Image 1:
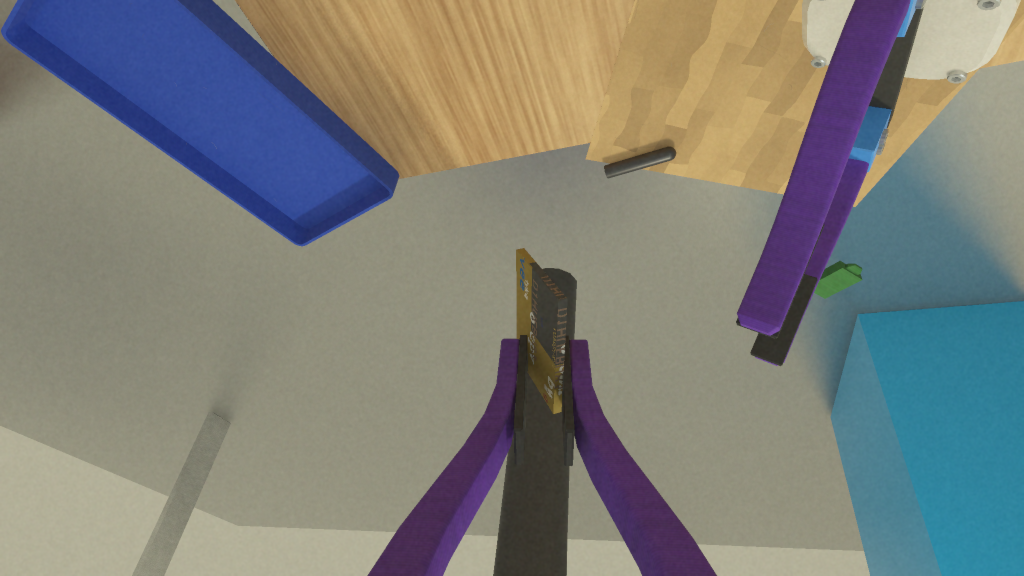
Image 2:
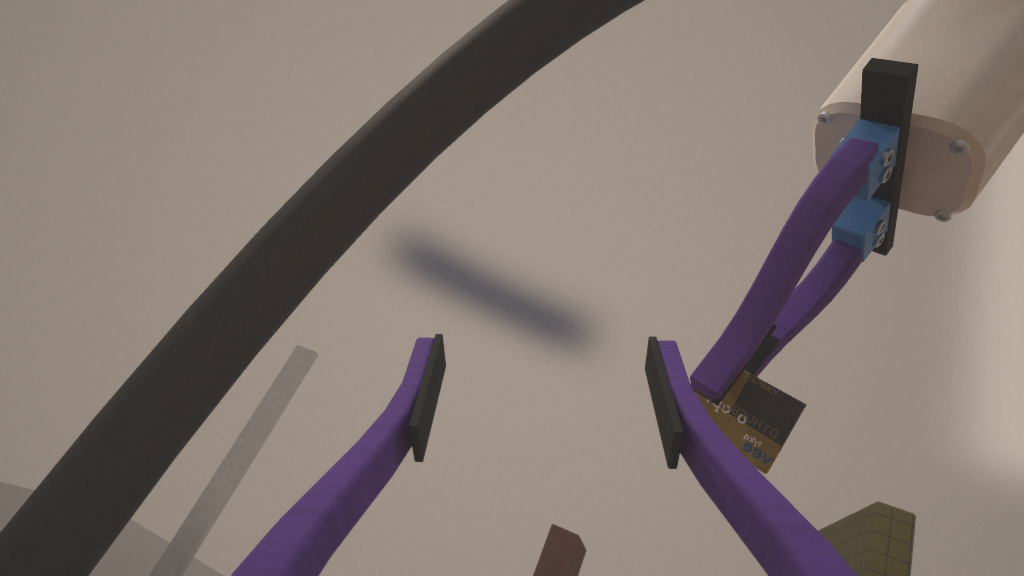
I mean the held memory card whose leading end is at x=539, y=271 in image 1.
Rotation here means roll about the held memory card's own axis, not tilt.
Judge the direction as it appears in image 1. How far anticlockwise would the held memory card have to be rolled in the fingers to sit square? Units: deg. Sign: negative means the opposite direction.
-24

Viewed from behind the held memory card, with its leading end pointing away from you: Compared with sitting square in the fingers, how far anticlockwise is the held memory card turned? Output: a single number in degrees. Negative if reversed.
-24
